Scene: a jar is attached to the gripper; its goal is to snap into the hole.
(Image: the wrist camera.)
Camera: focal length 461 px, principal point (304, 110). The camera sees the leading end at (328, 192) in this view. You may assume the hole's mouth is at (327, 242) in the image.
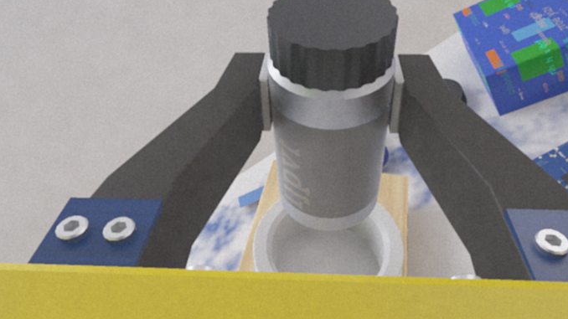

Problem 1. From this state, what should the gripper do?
Move the jar 3.4 mm to the near side. Then push it straight in.
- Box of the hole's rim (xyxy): [271, 197, 384, 296]
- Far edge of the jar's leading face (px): (329, 160)
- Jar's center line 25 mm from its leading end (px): (329, 142)
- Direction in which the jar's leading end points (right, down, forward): [0.02, 0.75, 0.66]
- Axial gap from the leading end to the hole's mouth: 26.1 mm
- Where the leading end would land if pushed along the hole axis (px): (327, 234)
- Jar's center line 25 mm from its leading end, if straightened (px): (329, 142)
